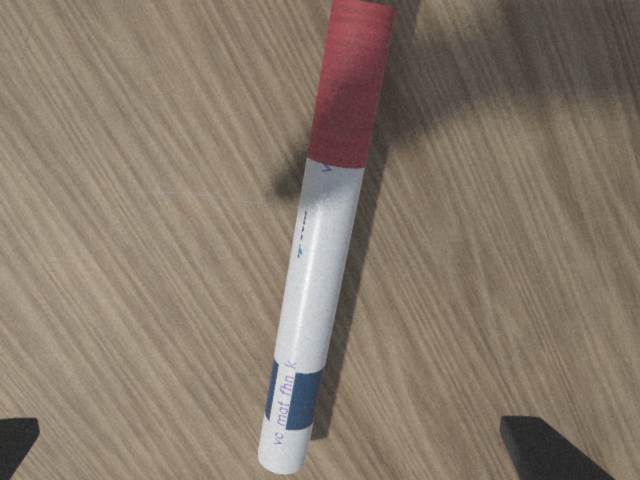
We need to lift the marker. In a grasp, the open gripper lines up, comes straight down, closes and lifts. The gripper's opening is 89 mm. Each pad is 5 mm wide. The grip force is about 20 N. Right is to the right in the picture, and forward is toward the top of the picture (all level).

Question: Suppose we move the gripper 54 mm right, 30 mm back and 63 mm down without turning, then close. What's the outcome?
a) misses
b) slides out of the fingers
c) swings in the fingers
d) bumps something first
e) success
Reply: d
